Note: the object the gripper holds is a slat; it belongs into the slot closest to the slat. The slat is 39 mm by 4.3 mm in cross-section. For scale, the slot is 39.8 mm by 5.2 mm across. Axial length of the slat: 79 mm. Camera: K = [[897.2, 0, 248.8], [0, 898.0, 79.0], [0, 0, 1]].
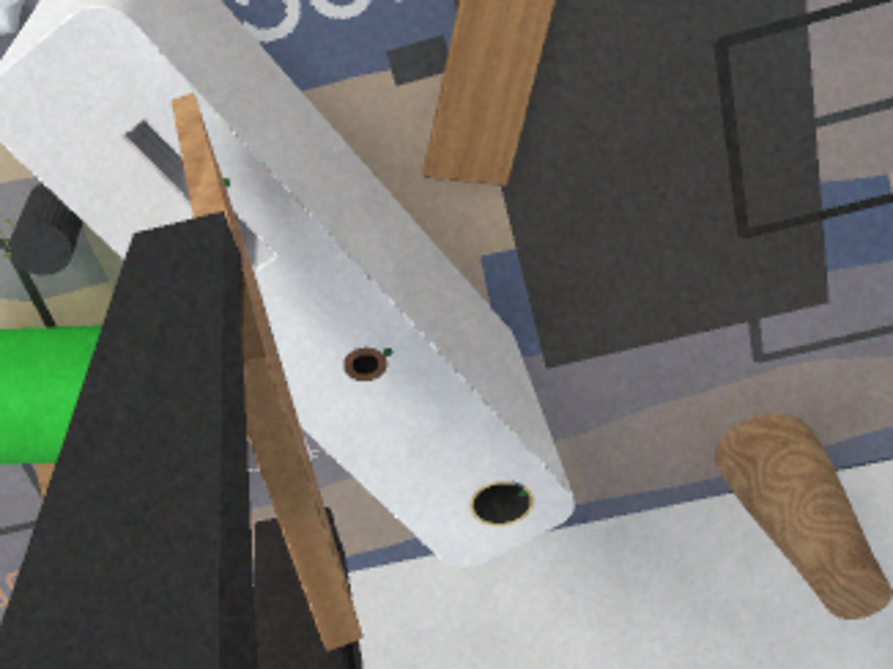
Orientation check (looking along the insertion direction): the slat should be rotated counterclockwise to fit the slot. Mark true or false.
True
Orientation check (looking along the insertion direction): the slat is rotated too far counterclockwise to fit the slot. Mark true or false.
False
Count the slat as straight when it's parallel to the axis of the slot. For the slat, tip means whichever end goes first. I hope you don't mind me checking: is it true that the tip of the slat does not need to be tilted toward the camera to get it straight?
No
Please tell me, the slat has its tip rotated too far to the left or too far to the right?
Too far to the left.
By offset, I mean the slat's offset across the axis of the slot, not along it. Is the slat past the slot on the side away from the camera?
No
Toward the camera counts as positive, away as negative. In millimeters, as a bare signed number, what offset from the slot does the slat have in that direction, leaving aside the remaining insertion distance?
7.7
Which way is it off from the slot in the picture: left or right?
Right
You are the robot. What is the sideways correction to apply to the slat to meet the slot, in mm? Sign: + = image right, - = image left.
-2.1 mm
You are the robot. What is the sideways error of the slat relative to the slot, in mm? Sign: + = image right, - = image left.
+2.1 mm
